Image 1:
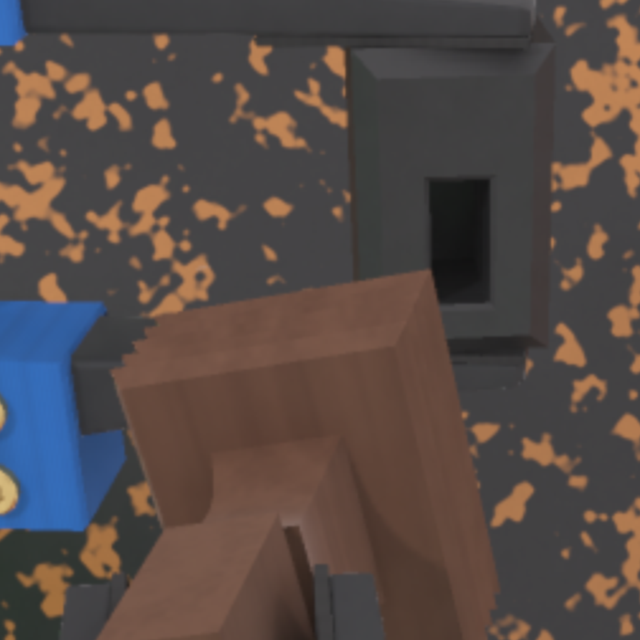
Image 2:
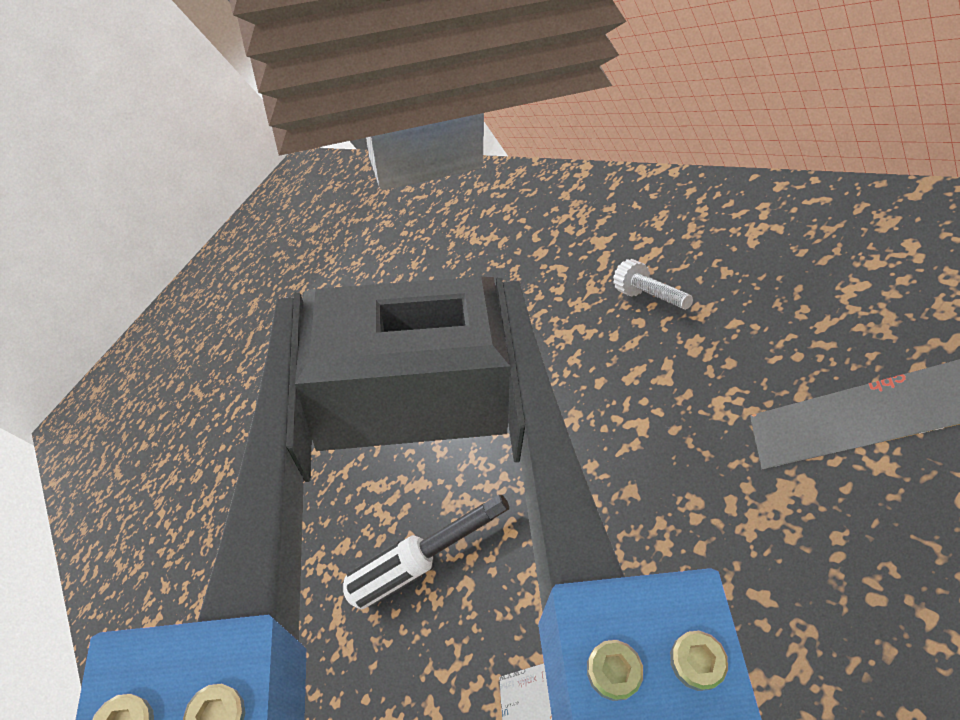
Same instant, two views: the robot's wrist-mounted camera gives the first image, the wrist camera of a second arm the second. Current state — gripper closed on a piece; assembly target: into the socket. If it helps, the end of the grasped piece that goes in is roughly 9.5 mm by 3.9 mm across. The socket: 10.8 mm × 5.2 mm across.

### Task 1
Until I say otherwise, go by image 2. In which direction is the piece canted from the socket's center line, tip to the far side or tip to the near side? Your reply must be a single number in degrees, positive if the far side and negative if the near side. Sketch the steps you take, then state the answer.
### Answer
If it were straight, the piece would be seen about 59° from end-on
It's seen about 46° from end-on
Its back end leans 59 - 46 = 13° to the near side, so its tip points to the far side
=> +13
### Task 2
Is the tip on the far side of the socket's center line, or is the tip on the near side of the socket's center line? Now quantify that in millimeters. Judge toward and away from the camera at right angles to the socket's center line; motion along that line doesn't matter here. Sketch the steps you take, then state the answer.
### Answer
Image 2: tip at (426, 165), socket at (421, 312)
Image 1: tip at (366, 387), socket at (460, 245)
Let g be the gap along the axis, d the offset away from image 2's camera, and s the offset to the right in image 2
s ≈ 1.8 mm
In image 2 it looks 13.2 mm out along the axis: 0.73 g + 0.68 d - 0.01 s = 13.2
In image 1 it looks -10.0 mm across the axis (right is positive): 0.95 d - 0.31 s = -10.0
Solving: g = 27.4 mm, d = -9.9 mm
=> 9.9 mm to the near side
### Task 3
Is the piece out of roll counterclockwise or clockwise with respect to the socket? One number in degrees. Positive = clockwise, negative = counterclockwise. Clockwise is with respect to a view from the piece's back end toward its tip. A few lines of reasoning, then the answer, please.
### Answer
Across its tip, its midline runs from (377, 175) to (474, 154)
Matched to the socket, that would run from (376, 168) to (476, 161)
So it's rolled about 11° counterclockwise
=> -11
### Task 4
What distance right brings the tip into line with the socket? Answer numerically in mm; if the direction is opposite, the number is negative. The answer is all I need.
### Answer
-1.8
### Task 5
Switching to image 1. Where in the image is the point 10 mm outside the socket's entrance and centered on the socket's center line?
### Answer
(473, 282)
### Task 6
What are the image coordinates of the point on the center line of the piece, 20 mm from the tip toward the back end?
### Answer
(312, 502)
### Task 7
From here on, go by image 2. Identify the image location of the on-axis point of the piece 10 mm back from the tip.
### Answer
(419, 69)
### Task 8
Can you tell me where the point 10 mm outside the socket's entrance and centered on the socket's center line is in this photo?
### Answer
(416, 250)
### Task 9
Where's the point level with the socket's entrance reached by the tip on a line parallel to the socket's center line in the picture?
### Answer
(440, 367)
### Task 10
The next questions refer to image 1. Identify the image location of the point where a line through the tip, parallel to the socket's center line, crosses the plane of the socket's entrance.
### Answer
(348, 270)
